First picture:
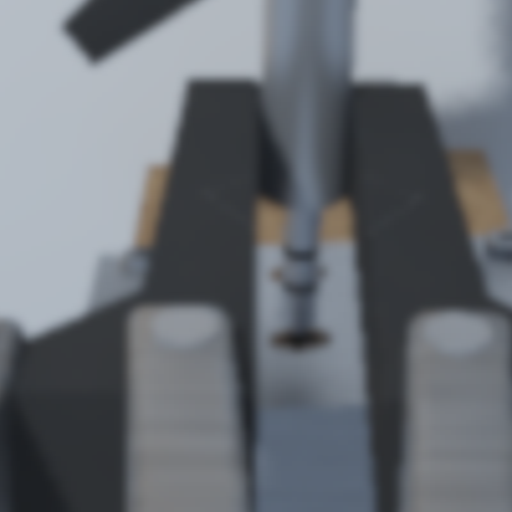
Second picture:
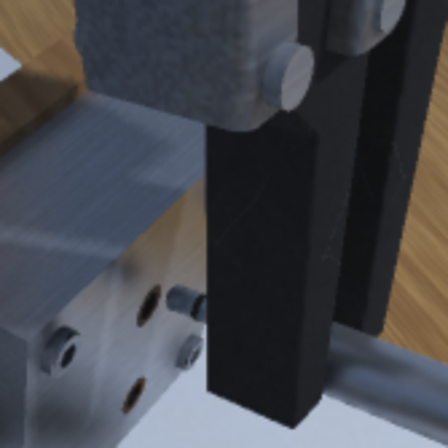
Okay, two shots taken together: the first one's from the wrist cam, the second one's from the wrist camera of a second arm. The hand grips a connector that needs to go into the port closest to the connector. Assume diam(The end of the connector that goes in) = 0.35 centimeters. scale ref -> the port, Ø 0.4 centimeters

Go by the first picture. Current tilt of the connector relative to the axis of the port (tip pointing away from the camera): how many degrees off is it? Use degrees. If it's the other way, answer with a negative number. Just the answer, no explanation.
9

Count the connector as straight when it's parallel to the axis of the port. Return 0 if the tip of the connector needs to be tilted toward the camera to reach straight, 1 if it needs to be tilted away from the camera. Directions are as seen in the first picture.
0

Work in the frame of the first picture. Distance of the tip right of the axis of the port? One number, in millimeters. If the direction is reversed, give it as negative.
-0.1

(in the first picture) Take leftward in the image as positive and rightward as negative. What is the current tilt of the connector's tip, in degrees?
4°

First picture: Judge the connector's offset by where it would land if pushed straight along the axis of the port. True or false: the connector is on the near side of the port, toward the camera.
True
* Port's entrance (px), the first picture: [300, 339]
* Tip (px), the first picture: [298, 324]
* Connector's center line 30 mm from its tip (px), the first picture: [308, 26]
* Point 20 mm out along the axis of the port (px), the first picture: [290, 136]
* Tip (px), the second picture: [171, 295]
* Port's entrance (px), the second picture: [148, 306]
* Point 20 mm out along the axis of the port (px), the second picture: [285, 373]
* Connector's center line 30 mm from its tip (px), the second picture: [391, 383]
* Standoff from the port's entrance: 2.8 mm
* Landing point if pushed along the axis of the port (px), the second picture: [152, 286]
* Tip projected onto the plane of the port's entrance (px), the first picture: [300, 353]
